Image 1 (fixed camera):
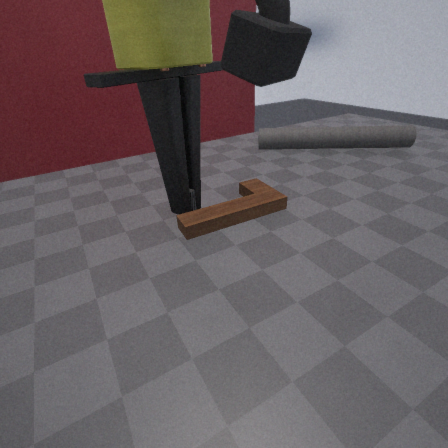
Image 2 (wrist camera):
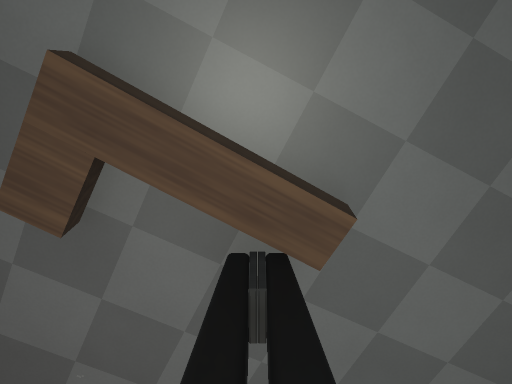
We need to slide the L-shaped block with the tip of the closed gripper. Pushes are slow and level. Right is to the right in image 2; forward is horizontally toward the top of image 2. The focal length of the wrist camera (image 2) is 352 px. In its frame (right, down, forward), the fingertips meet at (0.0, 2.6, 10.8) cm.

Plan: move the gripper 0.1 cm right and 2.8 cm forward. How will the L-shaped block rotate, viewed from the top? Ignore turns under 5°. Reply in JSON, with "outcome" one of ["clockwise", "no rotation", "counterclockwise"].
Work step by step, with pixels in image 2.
The push goes from (257, 275) to (261, 187).
In image 2, it goes mostly up.
The center of mass is at (166, 169).
The push's line passes right of the center of mass.
Pushing up, right of the center of mass, turns it counterclockwise.
Answer: {"outcome": "counterclockwise"}
